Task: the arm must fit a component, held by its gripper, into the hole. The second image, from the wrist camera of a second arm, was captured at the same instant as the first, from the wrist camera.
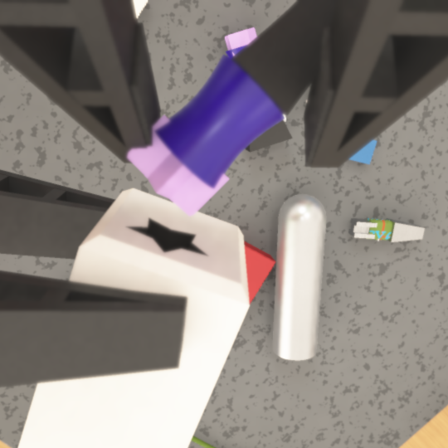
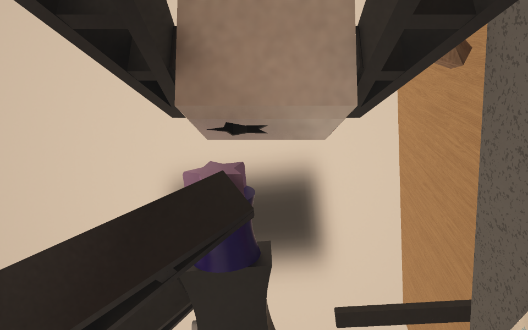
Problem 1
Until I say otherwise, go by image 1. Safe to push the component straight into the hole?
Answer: No. Swing the component's tail end 24 deg left and 4 deg to the near side, pivoting on its tip. Shift the component 4.7 mm right and 5.2 mm to the far side. Then push it straight in.
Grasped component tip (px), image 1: [159, 185]
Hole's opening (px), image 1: [169, 237]
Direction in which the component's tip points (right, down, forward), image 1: [-0.71, 0.69, 0.16]
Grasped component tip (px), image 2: [215, 169]
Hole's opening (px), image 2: [240, 129]
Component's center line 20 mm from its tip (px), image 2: [225, 244]
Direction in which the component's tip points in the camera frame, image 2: [-0.07, -0.95, -0.31]
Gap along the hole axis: 10.4 mm
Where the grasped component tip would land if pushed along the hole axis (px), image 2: [216, 125]
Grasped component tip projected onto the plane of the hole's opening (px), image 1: [141, 237]

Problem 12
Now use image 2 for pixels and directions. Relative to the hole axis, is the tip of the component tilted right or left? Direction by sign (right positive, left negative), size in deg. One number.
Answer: -7

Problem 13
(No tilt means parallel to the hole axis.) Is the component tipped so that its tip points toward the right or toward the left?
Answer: Its tip points toward the left.

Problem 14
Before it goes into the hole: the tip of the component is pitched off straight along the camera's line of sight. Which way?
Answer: Toward the lens

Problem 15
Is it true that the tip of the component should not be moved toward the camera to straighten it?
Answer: Yes
